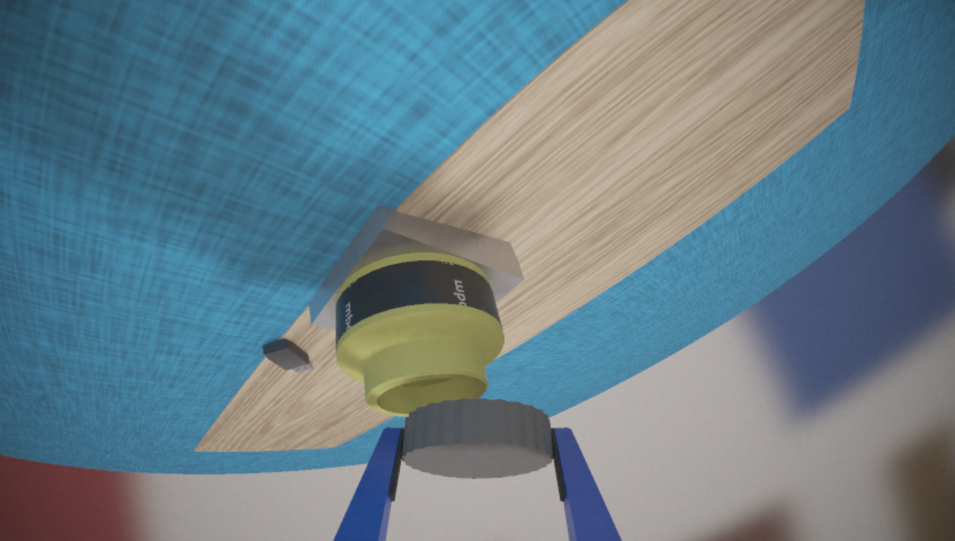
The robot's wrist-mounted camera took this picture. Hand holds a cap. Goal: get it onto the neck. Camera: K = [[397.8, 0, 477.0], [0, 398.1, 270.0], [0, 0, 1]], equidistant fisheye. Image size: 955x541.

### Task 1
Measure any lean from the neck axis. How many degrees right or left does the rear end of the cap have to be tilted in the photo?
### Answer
11° right.
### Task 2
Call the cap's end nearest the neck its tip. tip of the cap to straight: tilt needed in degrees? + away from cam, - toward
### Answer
-5°
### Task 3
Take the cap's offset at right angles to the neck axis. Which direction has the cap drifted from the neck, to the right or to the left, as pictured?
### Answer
It has drifted to the right.
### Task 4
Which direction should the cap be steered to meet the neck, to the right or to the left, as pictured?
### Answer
It should be steered to the left.
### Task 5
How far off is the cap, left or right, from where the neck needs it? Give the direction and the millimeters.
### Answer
17.2 mm right
